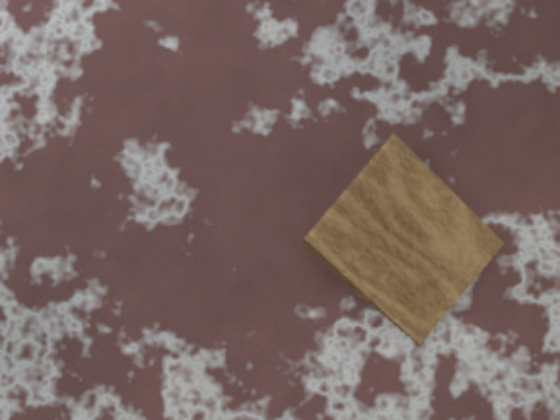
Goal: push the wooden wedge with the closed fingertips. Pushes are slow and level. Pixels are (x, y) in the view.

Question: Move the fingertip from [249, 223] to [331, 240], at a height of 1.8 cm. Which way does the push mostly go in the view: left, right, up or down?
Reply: right

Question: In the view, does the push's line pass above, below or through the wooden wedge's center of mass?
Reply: Below it

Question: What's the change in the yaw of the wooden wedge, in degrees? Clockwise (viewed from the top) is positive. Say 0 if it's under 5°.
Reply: -10
